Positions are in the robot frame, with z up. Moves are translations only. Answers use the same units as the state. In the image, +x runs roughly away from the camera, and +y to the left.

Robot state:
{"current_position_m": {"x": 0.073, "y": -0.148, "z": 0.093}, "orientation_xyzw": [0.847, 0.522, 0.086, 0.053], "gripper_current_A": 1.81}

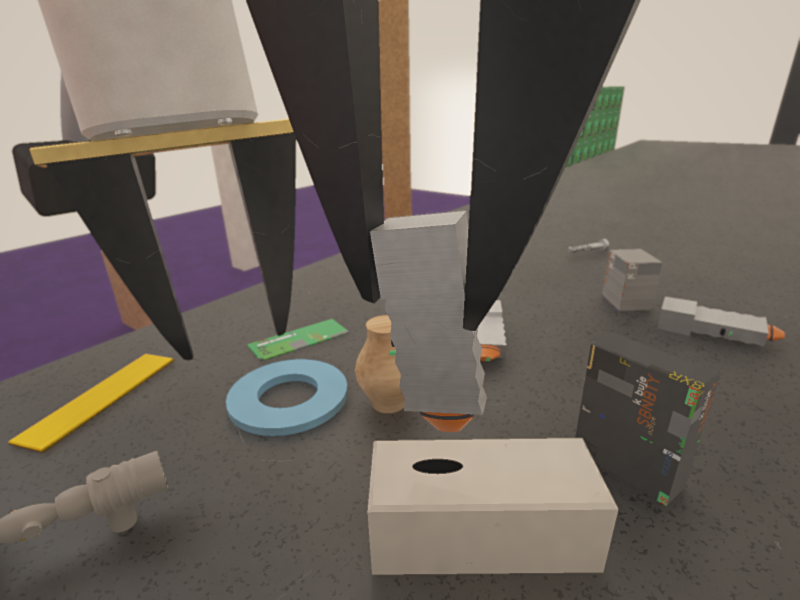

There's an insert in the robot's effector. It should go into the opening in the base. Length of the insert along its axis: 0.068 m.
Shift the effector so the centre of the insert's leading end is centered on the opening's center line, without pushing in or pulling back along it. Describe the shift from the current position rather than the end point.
{"x": 0.005, "y": 0.003, "z": 0.000}

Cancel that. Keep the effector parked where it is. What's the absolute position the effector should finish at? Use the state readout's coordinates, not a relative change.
{"x": 0.073, "y": -0.148, "z": 0.093}
